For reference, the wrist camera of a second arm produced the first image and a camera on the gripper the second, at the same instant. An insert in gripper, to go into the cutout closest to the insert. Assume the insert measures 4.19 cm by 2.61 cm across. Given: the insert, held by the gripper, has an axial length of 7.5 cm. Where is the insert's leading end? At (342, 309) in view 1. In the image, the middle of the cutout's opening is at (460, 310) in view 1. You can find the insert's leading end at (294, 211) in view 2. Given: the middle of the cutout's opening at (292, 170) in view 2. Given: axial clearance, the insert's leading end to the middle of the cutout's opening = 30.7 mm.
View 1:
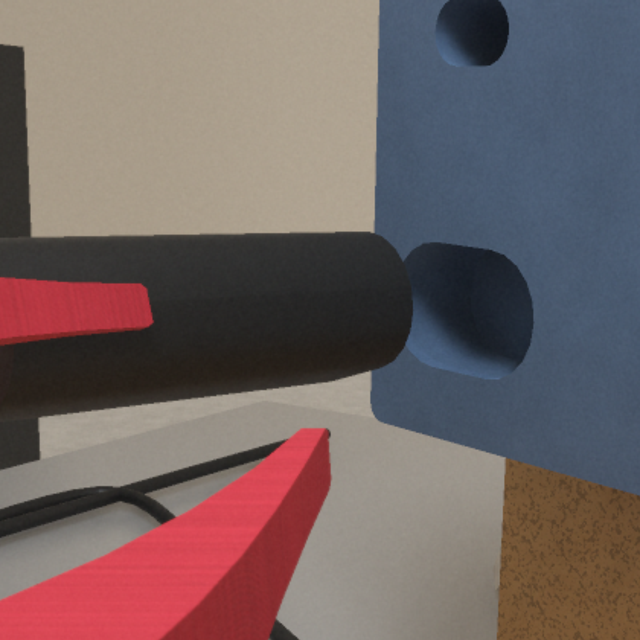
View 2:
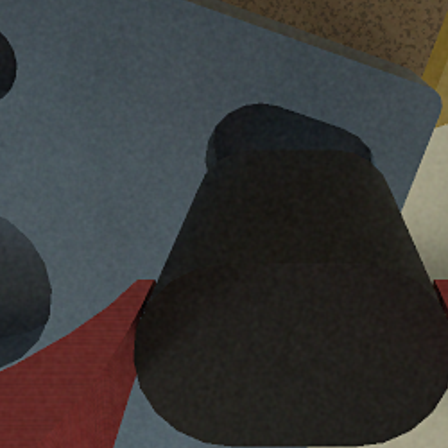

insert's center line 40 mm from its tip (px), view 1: (158, 322)
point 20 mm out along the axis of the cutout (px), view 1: (388, 315)
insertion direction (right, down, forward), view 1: [0.66, -0.14, 0.73]
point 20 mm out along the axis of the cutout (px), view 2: (292, 189)
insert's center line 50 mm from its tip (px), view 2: (294, 292)
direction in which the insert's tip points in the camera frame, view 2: [0.00, -0.35, 0.94]
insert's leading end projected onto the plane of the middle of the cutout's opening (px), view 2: (294, 178)
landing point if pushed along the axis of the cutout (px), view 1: (457, 301)
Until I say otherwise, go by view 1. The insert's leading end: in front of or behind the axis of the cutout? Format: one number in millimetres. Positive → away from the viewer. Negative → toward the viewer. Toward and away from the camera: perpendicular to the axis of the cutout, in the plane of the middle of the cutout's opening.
1
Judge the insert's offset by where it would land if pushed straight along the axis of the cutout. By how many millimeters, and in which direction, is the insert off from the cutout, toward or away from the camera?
1 mm away from the camera
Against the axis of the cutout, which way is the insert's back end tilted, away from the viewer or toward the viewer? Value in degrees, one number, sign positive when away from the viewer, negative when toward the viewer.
0
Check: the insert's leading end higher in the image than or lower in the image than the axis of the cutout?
higher
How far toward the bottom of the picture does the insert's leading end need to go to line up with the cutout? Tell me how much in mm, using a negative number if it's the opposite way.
2
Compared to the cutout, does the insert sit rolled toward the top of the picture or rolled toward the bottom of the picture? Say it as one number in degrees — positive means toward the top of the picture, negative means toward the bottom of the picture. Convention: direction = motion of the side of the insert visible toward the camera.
19
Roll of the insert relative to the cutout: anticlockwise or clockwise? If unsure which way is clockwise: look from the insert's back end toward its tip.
anticlockwise
